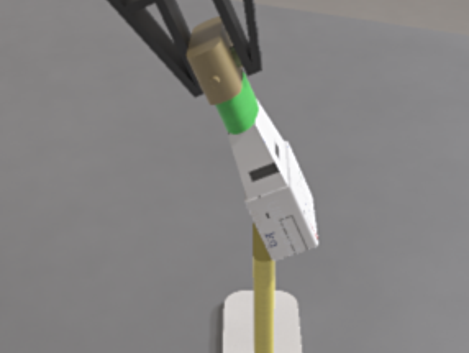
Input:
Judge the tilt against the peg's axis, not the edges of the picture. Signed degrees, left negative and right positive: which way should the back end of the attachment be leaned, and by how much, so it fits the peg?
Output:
+22°

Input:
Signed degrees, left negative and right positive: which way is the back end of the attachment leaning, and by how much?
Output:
-22°

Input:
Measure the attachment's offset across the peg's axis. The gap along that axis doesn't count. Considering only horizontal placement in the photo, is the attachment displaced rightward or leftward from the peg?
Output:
It's displaced rightward.

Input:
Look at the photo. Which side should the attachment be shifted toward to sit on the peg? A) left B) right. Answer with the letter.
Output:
A

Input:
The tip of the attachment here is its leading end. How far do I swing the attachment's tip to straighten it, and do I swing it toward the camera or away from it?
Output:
2°, away from the camera

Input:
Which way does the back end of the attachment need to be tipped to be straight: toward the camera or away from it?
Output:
The back end needs to be tipped toward the camera.
